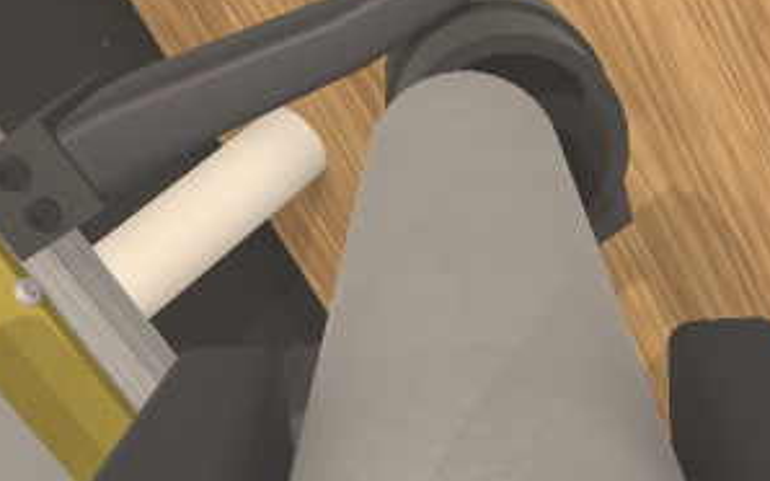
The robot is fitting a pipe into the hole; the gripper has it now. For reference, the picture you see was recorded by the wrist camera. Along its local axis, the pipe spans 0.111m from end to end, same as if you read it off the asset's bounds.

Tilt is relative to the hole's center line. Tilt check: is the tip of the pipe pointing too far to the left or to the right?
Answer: right

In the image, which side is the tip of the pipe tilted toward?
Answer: Right
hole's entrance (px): (512, 149)
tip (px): (463, 167)
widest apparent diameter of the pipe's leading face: 195 px
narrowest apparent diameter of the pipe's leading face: 188 px
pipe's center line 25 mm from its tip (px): (467, 224)
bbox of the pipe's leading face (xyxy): [366, 71, 561, 260]
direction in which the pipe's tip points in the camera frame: [0.01, -0.19, 0.98]
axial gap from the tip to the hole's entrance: 1 mm
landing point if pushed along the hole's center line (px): (463, 164)
